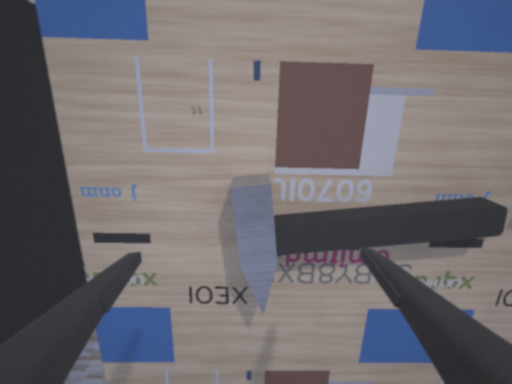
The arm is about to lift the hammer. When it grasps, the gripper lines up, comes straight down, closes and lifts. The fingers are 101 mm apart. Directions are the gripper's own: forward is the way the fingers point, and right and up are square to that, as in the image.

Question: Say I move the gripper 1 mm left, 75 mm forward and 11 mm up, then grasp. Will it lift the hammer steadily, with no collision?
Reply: Yes

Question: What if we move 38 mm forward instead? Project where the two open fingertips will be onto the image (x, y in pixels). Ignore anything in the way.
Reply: [165, 222] and [336, 219]

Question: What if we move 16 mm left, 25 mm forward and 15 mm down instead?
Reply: [132, 255] and [312, 252]

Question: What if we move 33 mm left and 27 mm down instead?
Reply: [79, 305] and [287, 301]

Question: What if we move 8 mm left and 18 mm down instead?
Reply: [130, 288] and [340, 285]

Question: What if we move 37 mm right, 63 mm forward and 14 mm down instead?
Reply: [232, 225] and [378, 223]

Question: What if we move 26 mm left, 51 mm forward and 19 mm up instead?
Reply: [124, 185] and [290, 183]

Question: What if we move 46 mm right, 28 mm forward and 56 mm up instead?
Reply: [240, 124] and [442, 122]
